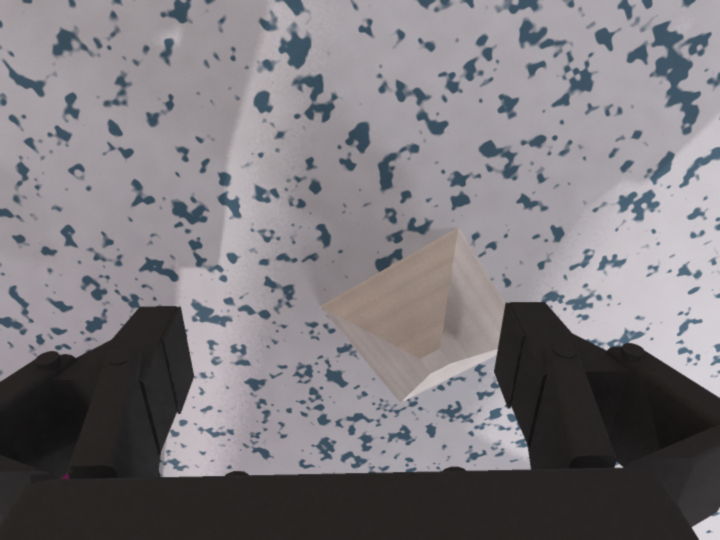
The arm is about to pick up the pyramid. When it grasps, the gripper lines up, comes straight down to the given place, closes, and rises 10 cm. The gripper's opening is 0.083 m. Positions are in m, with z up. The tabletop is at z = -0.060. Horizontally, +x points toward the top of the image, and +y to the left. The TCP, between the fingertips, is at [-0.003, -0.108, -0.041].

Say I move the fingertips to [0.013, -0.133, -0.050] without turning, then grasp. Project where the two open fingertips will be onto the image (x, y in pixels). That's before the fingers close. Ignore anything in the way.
[280, 273] and [586, 270]

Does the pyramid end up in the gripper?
No

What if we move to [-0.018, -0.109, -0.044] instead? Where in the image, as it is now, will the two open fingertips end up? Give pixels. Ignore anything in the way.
[205, 378] and [494, 374]
